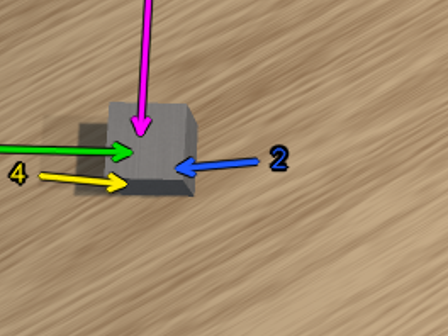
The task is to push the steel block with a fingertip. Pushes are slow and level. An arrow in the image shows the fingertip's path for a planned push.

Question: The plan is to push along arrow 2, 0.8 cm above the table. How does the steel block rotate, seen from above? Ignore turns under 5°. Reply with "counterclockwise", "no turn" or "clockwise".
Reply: clockwise
